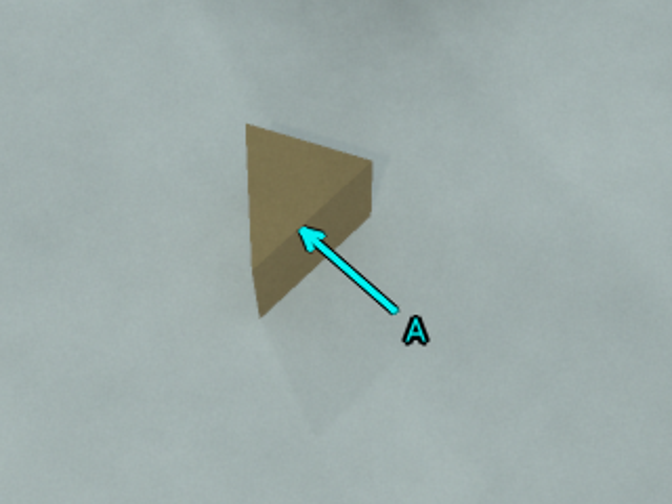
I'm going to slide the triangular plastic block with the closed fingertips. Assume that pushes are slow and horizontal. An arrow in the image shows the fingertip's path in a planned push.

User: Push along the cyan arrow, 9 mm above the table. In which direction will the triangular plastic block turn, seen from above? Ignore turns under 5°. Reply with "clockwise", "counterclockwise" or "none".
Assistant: none
